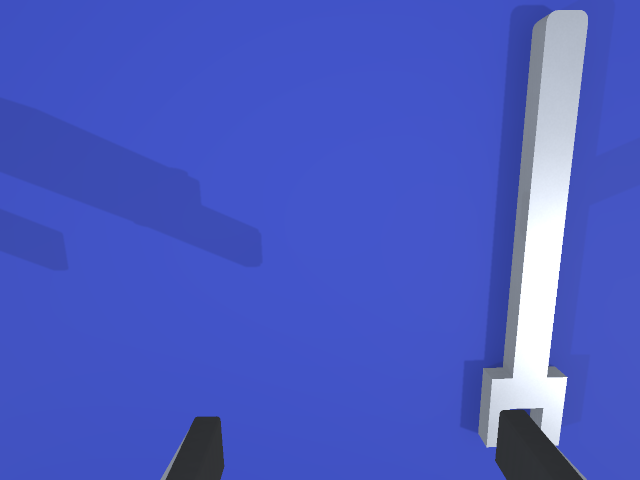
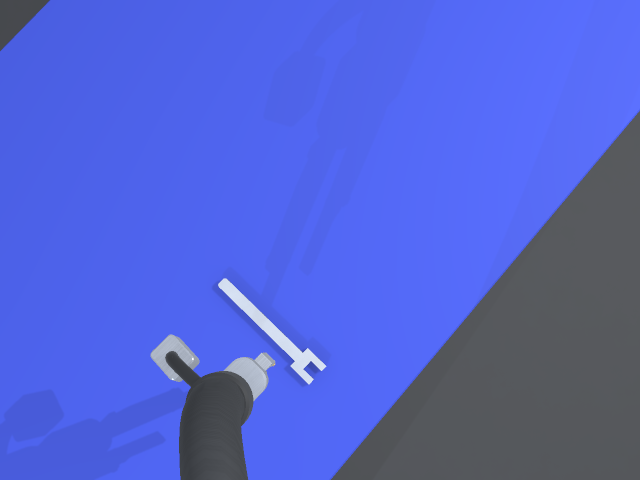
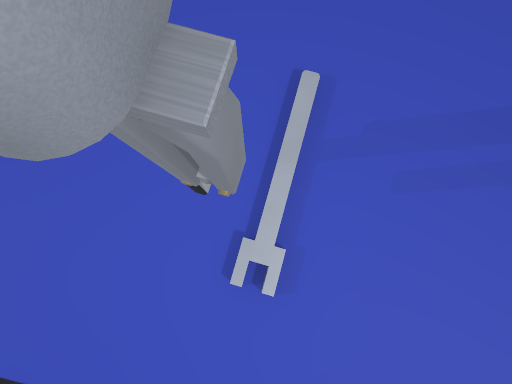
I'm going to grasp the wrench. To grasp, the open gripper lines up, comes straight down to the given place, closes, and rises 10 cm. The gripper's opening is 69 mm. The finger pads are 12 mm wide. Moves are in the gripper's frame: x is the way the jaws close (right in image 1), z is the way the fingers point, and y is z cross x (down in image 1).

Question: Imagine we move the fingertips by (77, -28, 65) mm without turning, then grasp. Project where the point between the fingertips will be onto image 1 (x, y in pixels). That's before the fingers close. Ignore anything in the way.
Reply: (530, 260)

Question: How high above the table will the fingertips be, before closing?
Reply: 3 mm

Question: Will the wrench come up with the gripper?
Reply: Yes
